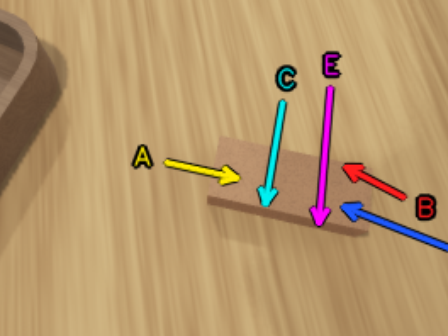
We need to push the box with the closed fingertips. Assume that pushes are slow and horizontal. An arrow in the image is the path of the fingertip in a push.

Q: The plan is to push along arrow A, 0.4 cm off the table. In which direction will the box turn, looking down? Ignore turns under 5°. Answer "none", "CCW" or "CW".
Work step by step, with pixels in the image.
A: The push goes from [167, 162] to [236, 177].
In the image, it goes mostly right.
The center of mass is at [287, 186].
The push's line passes through the center of mass.
Pushing right, through the center of mass, slides it with almost no turn.
Answer: none
